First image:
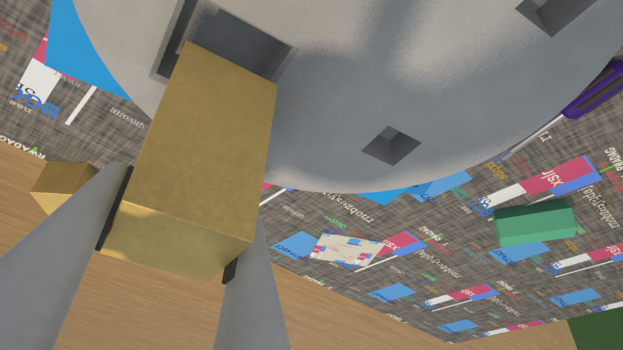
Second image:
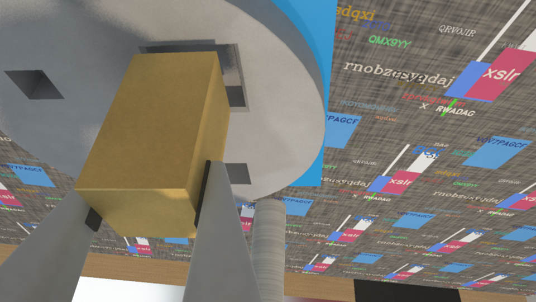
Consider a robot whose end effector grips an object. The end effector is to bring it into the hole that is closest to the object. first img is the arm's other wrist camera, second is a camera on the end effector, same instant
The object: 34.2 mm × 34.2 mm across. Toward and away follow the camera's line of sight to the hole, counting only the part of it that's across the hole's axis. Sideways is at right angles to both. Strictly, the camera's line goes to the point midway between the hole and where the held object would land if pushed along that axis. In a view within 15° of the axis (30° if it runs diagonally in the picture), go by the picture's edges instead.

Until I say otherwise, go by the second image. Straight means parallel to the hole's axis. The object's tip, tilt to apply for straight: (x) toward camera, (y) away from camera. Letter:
x

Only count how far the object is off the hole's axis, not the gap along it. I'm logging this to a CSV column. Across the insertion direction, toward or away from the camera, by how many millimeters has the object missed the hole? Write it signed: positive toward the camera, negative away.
5

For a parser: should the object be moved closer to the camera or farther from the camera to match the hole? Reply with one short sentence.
It should be moved farther from the camera.

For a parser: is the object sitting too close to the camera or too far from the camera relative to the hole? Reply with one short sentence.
It is too close to the camera.

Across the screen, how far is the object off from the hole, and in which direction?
5 mm to the left
